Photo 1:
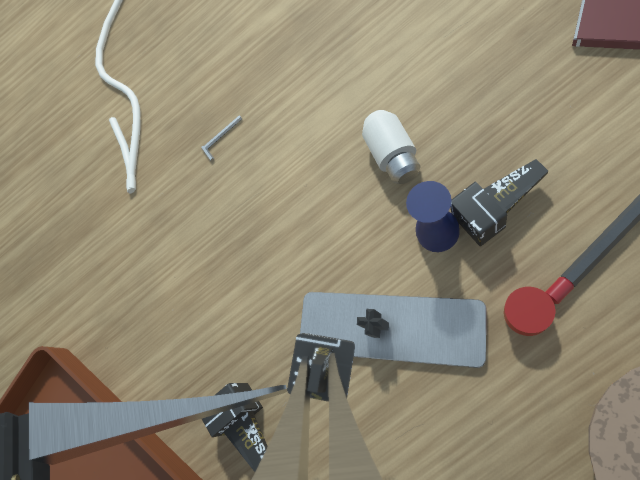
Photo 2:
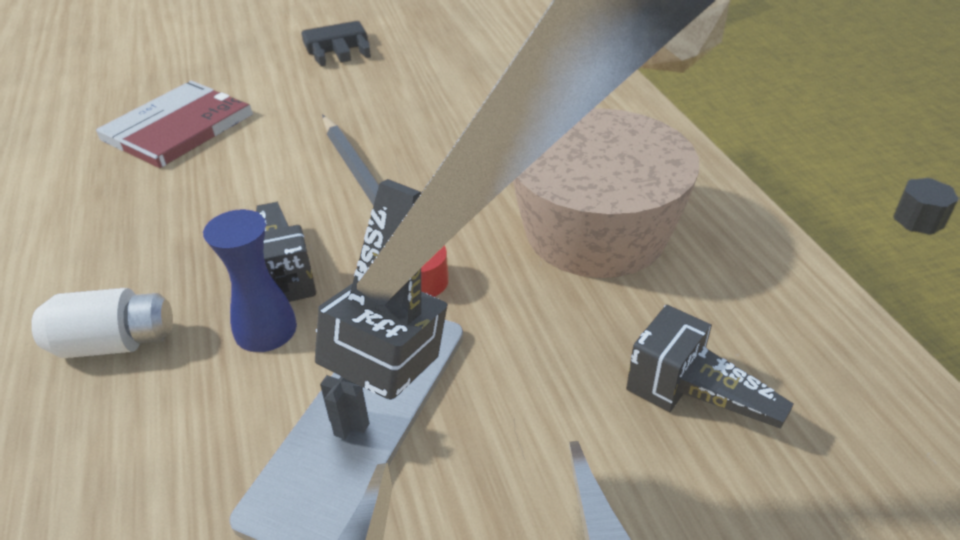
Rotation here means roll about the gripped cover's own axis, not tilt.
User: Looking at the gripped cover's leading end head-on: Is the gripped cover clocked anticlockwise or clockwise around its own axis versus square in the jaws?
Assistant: Anticlockwise
